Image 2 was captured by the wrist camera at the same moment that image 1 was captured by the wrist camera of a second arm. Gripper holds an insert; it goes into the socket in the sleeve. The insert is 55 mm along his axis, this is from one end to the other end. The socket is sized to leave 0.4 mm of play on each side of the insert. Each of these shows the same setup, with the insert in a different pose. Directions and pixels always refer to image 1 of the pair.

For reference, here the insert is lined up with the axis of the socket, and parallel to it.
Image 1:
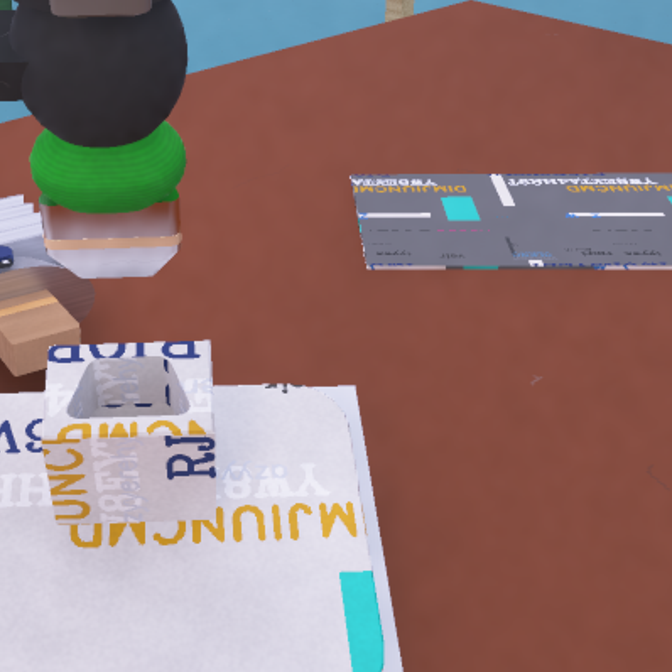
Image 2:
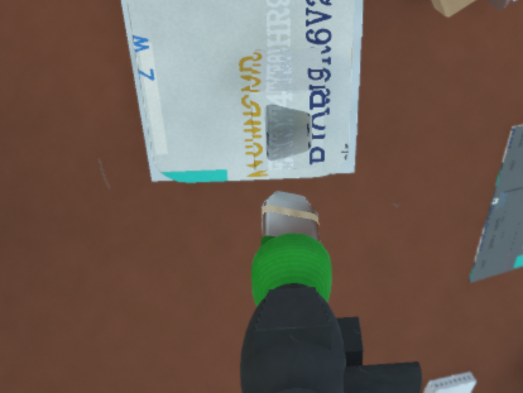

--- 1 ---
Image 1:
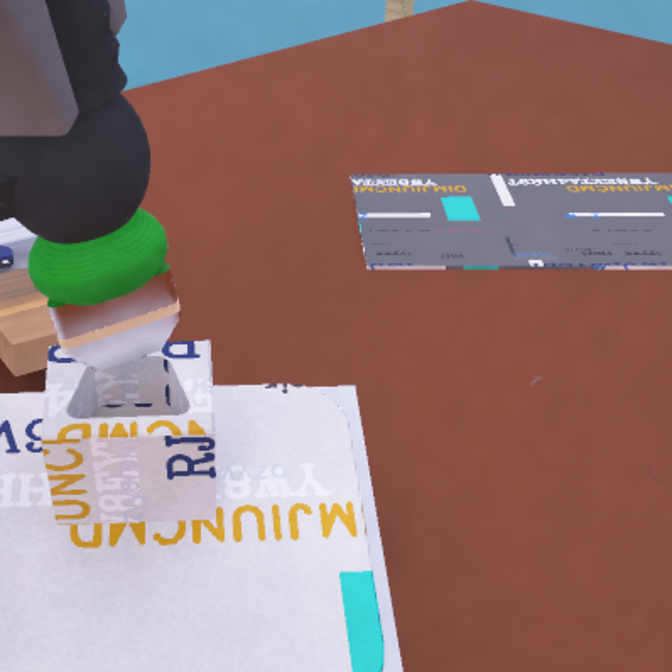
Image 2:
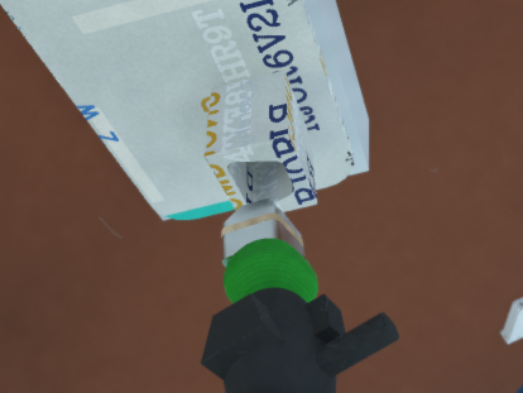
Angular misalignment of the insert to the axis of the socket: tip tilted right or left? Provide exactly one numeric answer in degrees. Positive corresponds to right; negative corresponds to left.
8.2
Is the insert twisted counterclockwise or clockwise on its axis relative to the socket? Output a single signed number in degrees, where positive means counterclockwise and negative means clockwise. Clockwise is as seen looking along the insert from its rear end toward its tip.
15.9
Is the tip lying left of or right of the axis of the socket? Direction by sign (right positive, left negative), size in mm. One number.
-0.1
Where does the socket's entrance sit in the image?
(128, 386)

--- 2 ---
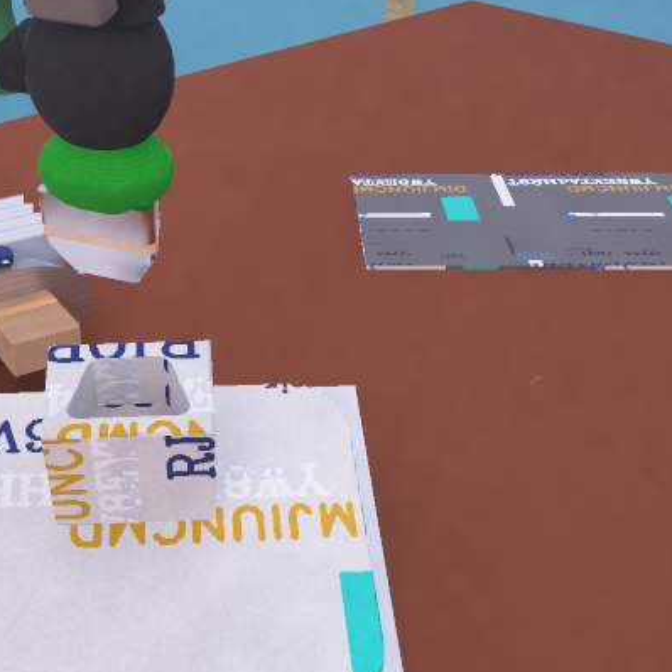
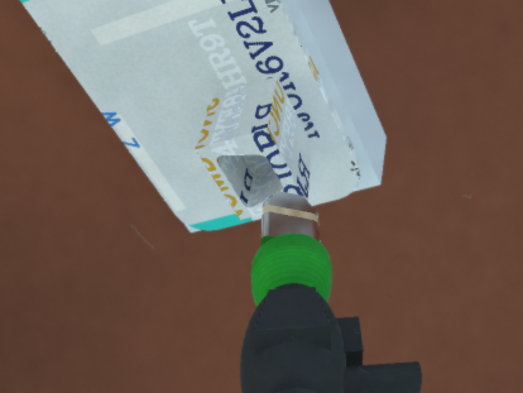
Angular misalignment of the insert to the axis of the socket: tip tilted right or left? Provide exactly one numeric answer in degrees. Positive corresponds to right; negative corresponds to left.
-0.7
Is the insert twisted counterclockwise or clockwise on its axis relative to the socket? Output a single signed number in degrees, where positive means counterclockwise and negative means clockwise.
-21.9
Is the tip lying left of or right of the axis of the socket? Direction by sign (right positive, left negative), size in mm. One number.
-0.4
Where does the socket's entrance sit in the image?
(128, 386)

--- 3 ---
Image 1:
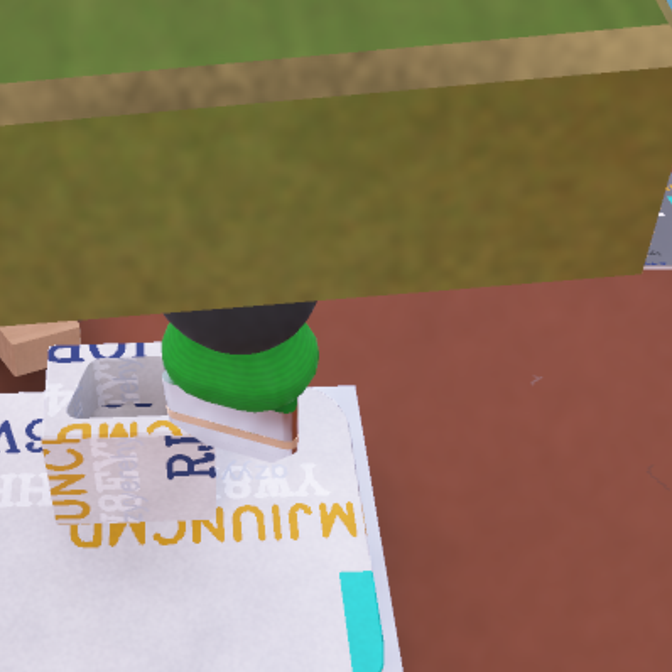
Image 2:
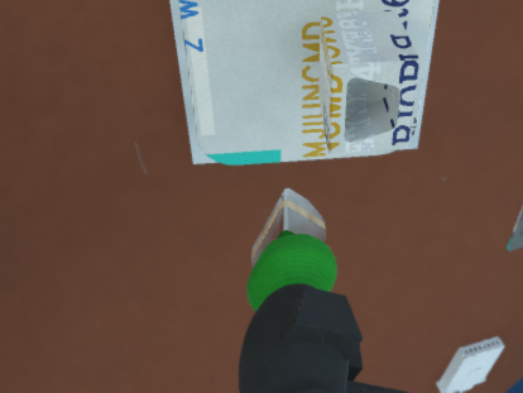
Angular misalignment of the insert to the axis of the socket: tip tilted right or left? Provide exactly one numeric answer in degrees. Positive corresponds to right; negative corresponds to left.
4.0
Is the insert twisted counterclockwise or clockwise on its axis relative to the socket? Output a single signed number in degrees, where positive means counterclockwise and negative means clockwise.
-23.9
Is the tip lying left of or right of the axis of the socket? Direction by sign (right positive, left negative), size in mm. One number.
14.5
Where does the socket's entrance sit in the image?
(128, 386)

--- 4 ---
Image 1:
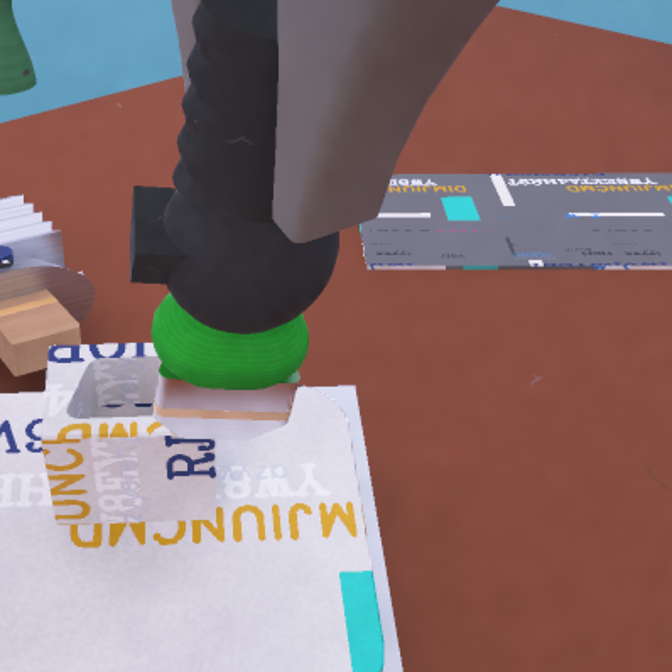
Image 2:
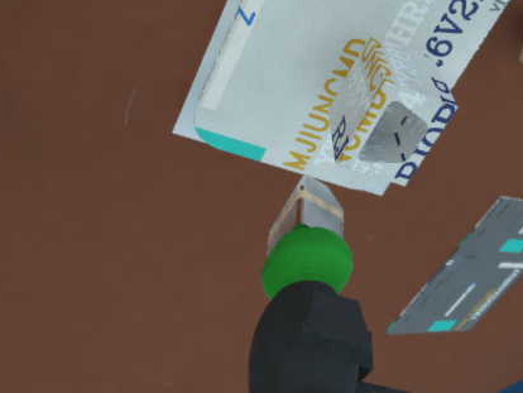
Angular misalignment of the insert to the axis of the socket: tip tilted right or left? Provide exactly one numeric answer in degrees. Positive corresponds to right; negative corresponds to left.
-7.4
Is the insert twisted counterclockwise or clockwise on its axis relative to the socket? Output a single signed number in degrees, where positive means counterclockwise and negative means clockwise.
1.1
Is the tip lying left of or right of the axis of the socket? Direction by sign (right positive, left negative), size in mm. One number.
10.3
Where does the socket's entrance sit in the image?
(128, 386)
